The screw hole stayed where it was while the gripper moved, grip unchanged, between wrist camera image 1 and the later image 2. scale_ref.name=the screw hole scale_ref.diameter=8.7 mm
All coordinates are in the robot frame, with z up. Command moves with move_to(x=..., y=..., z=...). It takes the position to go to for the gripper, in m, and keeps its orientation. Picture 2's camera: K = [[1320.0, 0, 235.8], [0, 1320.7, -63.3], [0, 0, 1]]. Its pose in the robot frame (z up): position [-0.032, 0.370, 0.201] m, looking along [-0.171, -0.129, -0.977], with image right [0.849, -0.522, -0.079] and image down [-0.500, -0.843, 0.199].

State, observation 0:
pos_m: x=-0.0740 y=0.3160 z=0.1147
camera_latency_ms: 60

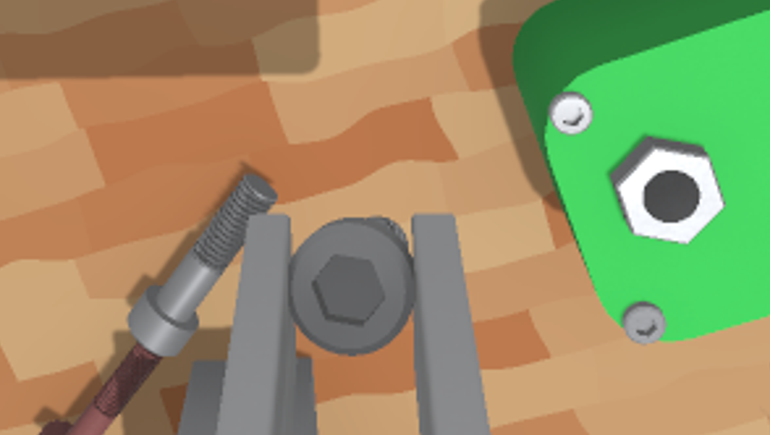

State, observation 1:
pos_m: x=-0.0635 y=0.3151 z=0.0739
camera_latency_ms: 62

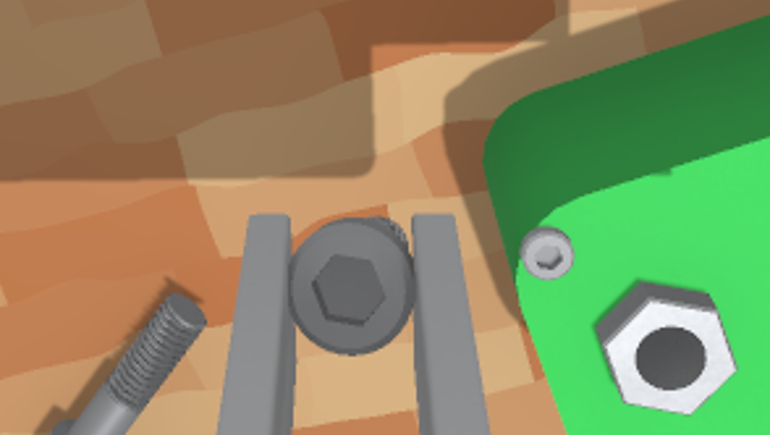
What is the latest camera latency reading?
62 ms
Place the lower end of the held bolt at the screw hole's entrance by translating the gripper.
move_to(x=-0.0397, y=0.2840, z=0.0725)
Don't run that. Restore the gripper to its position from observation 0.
move_to(x=-0.0740, y=0.3160, z=0.1147)
